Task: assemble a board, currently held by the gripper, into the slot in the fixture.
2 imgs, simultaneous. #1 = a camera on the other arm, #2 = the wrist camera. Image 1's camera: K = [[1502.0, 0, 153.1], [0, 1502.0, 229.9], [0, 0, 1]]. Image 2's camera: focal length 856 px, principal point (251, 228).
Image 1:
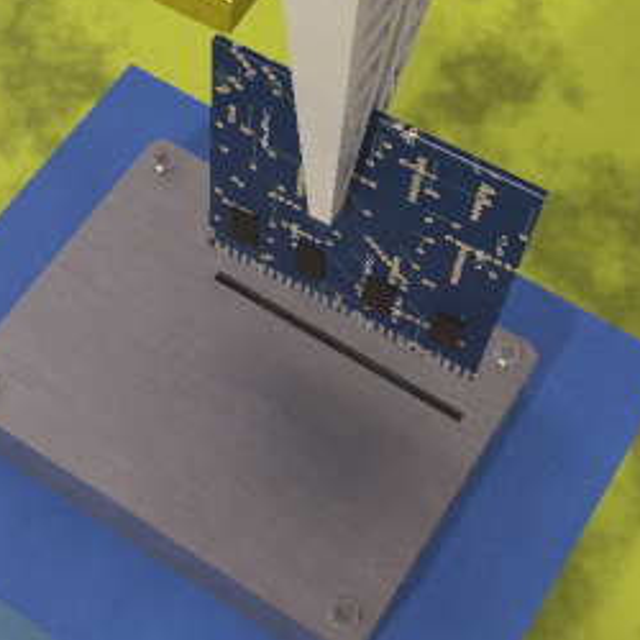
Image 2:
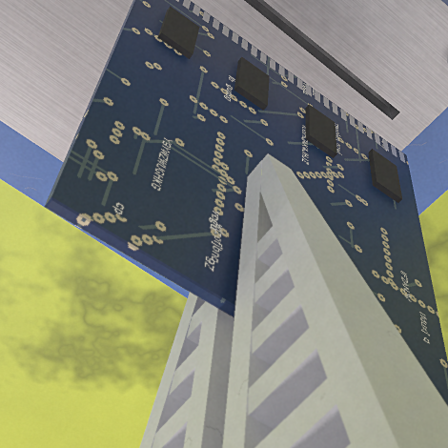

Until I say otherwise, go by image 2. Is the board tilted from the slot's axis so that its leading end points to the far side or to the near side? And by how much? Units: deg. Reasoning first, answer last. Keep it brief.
Leading end at (282, 71)
20 mm back along its center line: (280, 125)
If it were straight, that would be at (283, 121)
The difference has a component of 4.1 px to the far side
At about 5.72 px/mm, that's 4.1 / 5.72 = 0.7 mm
Its rear end leans asin(0.7 / 20) = 2° that way, so its leading end points to the near side
So: 2 deg to the near side
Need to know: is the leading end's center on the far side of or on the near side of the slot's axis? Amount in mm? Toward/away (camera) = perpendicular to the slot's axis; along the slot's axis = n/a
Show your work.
Image 2: leading end at (282, 71), slot at (288, 28)
Image 1: leading end at (338, 308), slot at (335, 344)
Let g be the gap along the axis, d the offset away from image 2's camera, and s the offset to the right in image 2
s ≈ -1.4 mm
In image 2 it looks 7.3 mm out along the axis: 0.35 g + 0.94 d + 0.01 s = 7.3
In image 1 it looks 6.8 mm out along the axis: 0.47 g - 0.81 d + 0.34 s = 6.8
Solving: g = 17.6 mm, d = 1.2 mm
So: 1.2 mm to the far side
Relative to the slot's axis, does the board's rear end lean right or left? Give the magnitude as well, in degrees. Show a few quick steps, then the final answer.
Leading end at (282, 71)
20 mm back along its center line: (280, 125)
If it were straight, that would be at (283, 121)
The difference has a component of 3.6 px left
At about 6.35 px/mm, that's 3.6 / 6.35 = 0.6 mm
Its rear end leans asin(0.6 / 20) = 2° that way, so its leading end points right
So: 2 deg left
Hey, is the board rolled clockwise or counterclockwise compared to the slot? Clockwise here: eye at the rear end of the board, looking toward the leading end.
Counterclockwise
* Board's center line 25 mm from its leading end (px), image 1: (350, 247)
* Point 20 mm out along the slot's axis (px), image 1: (346, 296)
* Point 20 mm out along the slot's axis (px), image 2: (290, 69)
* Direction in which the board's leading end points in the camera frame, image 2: [0.04, -0.58, 0.81]
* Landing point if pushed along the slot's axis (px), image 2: (281, 34)
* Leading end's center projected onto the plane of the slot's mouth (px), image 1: (329, 350)
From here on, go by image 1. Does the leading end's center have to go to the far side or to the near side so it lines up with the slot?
Far side
